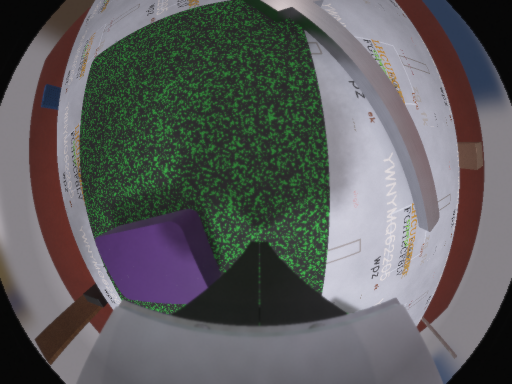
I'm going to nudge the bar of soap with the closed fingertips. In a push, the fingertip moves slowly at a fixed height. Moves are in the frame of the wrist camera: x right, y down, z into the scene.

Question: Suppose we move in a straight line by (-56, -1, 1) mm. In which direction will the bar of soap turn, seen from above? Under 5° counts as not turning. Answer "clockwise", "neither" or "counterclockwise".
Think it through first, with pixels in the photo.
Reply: The push goes from (259, 243) to (175, 237).
In the photo, it goes mostly left.
The center of mass is at (151, 261).
The push's line passes above the center of mass.
Pushing left, above the center of mass, turns it counterclockwise.
Answer: counterclockwise
